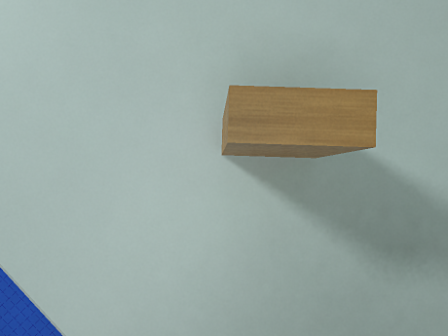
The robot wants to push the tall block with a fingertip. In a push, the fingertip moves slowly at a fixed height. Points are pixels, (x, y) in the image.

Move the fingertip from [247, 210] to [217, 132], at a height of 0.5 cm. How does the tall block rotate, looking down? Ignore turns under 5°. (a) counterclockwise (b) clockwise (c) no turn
b
